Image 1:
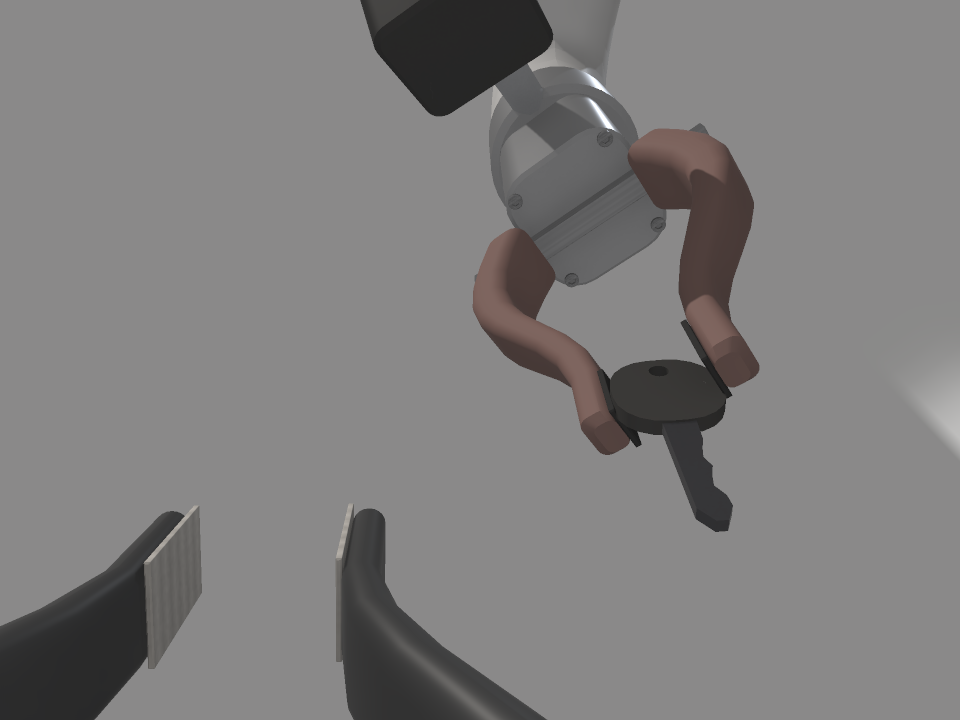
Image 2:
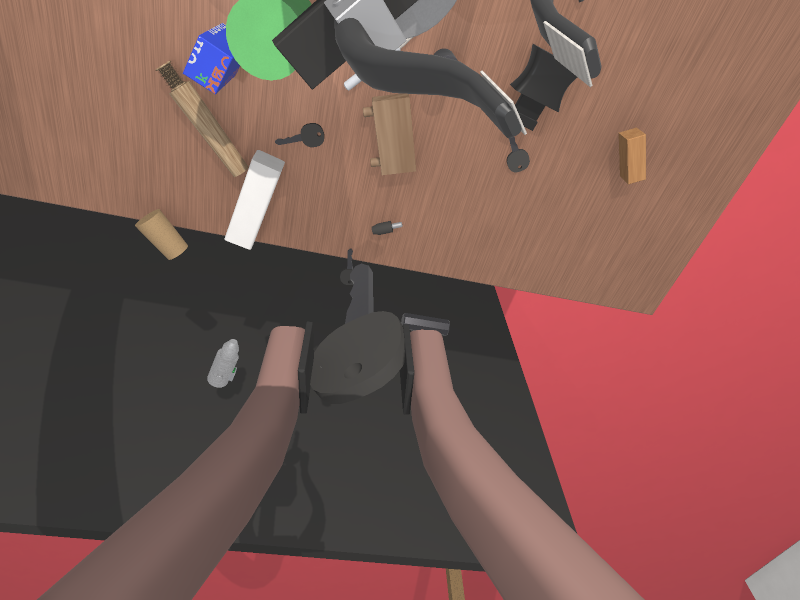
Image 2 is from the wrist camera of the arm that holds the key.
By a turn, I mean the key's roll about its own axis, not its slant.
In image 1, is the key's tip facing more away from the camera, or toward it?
toward

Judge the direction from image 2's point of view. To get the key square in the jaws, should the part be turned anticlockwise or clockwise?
clockwise

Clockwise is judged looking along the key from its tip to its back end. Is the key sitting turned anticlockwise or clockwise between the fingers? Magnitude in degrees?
31 deg clockwise
